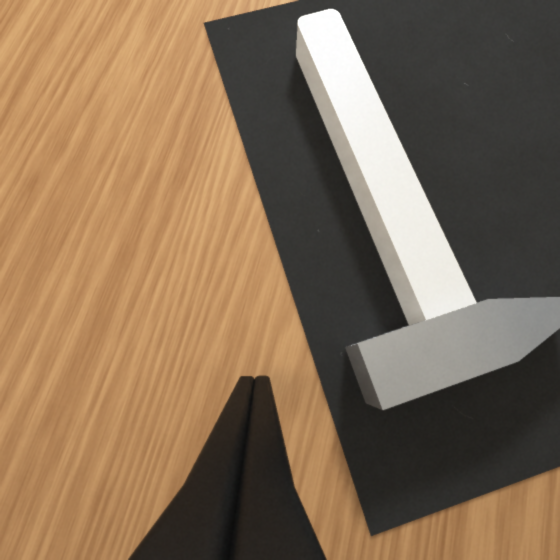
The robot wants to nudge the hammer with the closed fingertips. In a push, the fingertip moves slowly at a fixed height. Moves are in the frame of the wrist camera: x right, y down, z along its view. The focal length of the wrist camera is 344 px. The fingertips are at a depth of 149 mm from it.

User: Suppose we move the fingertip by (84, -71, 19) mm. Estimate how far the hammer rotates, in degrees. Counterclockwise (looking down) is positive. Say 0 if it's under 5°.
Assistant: -51

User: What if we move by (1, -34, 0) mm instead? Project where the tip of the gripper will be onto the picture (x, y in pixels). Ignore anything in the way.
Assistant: (256, 307)

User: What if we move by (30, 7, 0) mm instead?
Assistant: (324, 402)

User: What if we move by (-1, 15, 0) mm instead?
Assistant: (251, 419)
